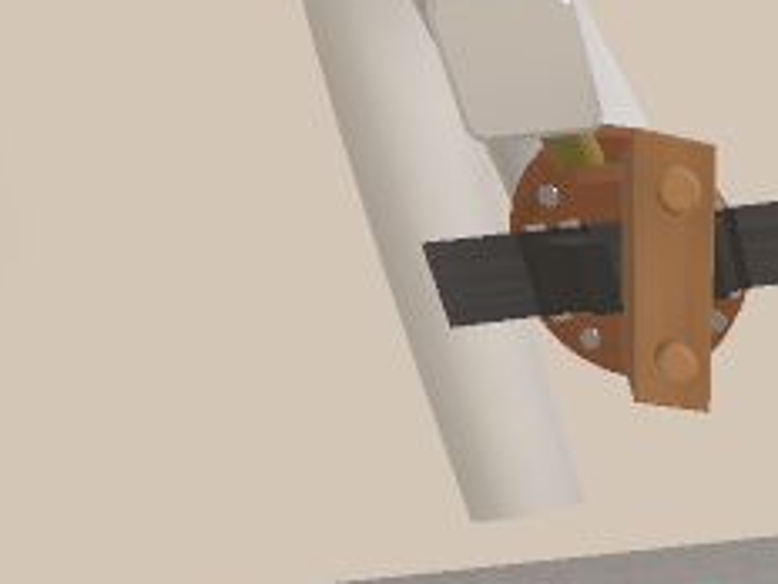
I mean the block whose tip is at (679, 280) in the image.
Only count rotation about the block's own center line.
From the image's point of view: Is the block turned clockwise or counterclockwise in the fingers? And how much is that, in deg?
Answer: Clockwise, 16.3°
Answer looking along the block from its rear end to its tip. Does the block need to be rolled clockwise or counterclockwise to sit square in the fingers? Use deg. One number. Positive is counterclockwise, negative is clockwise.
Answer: -16.3
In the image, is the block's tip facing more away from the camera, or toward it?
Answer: Toward
